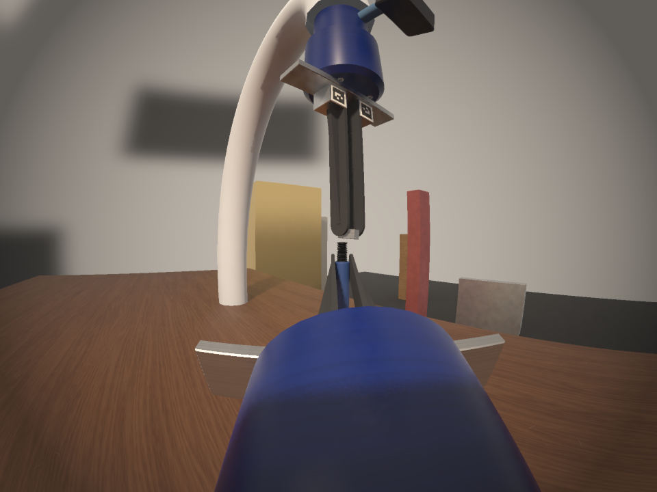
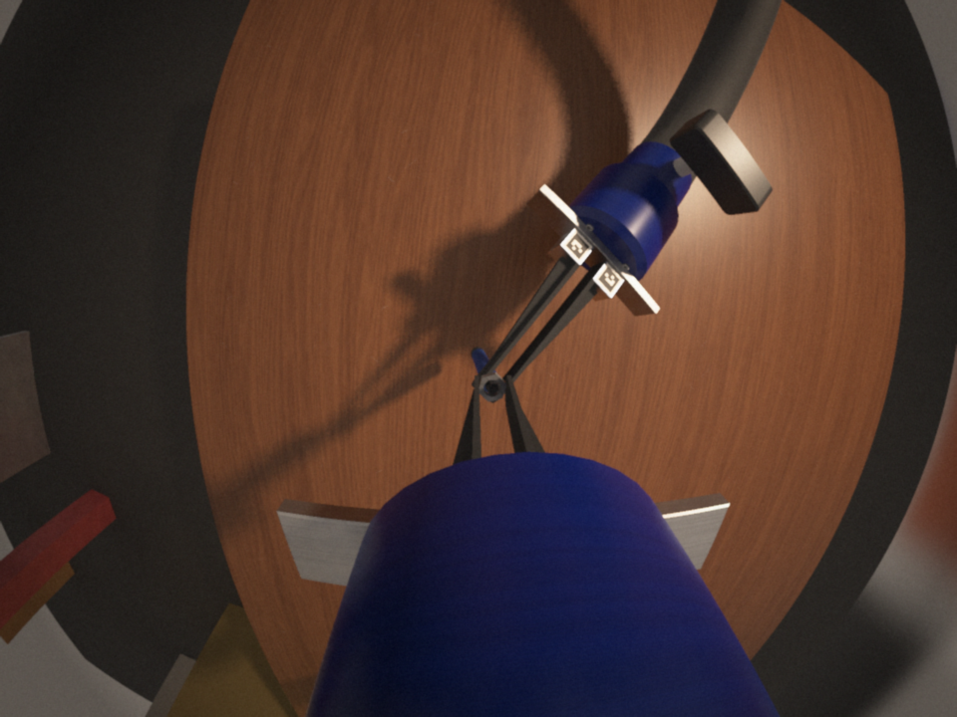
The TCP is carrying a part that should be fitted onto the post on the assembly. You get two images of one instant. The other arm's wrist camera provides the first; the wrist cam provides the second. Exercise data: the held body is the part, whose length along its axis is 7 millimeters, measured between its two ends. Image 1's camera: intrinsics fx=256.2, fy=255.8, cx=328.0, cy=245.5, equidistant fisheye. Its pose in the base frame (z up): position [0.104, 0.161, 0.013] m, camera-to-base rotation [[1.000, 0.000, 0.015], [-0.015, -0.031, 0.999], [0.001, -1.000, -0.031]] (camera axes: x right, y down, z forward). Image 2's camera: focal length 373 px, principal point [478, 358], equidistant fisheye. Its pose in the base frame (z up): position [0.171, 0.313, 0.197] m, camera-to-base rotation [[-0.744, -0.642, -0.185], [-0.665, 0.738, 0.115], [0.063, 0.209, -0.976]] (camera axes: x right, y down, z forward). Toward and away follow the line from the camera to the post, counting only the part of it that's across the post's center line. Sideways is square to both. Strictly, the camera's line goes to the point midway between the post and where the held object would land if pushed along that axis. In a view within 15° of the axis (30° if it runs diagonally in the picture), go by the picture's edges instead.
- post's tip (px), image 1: [342, 242]
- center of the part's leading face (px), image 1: [348, 238]
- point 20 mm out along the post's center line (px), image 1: [342, 214]
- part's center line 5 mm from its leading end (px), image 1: [348, 231]
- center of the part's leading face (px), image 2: [491, 385]
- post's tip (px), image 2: [495, 390]
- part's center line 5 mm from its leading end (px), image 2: [492, 387]
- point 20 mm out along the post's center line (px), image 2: [500, 402]
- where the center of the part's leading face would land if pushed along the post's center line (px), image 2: [491, 384]
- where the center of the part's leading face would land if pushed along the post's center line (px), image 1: [348, 242]

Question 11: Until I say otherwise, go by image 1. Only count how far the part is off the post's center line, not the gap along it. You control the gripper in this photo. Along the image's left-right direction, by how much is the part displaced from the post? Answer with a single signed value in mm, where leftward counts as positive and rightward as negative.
-4.3 mm

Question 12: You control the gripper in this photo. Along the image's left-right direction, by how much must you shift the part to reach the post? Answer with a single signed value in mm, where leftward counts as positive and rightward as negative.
+4.3 mm

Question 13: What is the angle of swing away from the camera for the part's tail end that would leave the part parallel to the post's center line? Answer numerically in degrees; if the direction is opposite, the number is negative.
-1.2

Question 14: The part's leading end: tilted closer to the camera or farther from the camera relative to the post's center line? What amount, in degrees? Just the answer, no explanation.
closer, 1.2°
